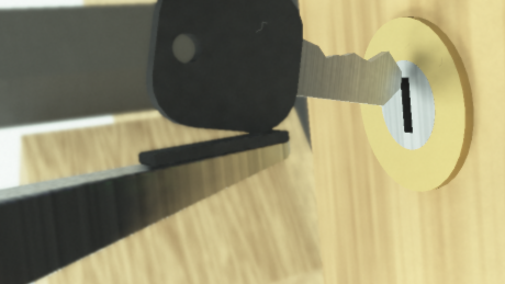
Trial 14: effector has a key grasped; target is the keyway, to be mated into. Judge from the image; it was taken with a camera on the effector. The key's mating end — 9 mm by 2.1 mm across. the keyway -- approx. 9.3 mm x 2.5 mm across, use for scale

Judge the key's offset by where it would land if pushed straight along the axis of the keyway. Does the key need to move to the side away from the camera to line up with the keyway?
Yes

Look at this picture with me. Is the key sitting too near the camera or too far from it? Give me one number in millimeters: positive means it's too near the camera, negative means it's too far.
+0.6 mm

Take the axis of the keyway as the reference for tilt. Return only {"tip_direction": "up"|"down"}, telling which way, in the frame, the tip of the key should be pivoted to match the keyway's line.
{"tip_direction": "up"}

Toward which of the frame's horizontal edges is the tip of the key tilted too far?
Toward the bottom edge

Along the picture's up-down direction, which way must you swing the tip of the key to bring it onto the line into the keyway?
Upward

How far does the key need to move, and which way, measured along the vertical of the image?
4.3 mm toward the bottom

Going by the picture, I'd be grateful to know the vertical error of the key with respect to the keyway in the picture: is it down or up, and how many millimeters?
Up, 4.3 mm
